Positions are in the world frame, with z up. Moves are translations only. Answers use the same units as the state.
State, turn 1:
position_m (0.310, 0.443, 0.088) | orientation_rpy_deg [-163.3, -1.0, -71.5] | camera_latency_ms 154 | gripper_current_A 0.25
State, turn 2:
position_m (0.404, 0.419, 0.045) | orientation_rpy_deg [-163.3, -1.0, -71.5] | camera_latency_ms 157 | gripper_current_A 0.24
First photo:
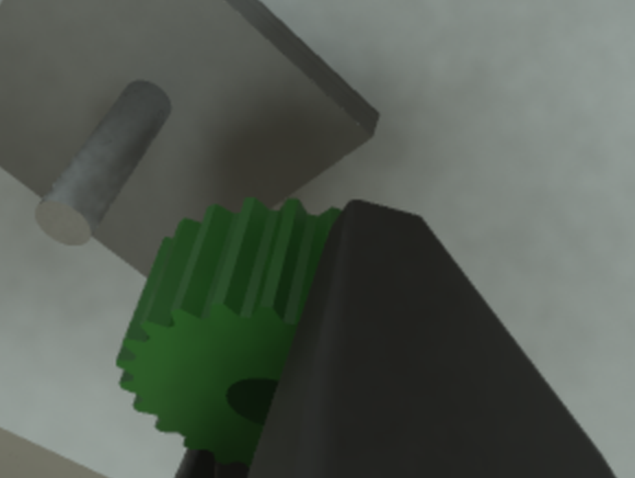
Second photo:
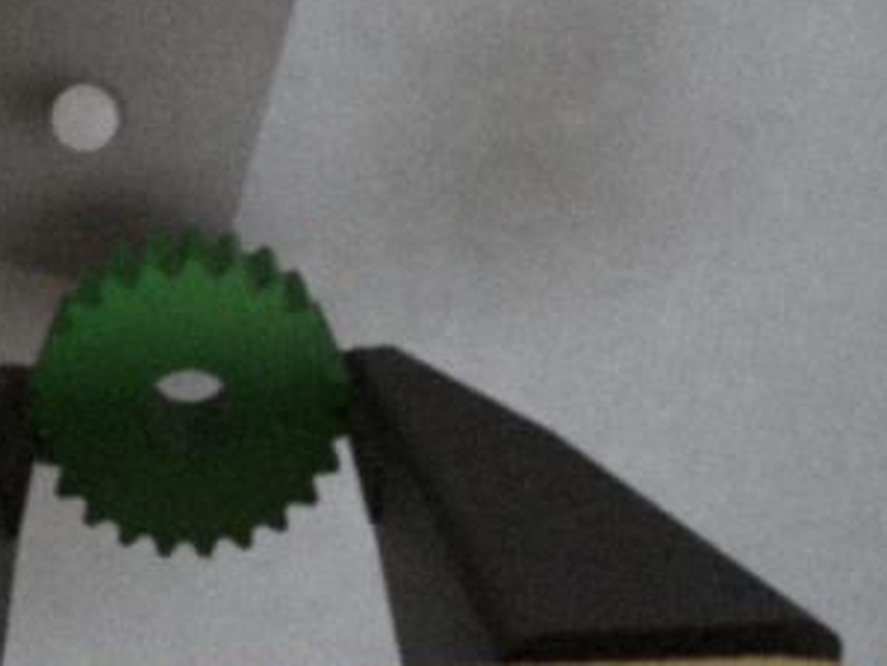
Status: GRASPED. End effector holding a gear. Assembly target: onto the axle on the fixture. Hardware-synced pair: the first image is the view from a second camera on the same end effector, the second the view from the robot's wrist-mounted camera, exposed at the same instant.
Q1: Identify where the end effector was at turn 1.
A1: (0.310, 0.443, 0.088)

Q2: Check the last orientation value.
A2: [-163.3, -1.0, -71.5]

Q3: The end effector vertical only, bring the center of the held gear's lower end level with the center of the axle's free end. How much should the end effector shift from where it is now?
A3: (0.000, 0.000, -0.004)
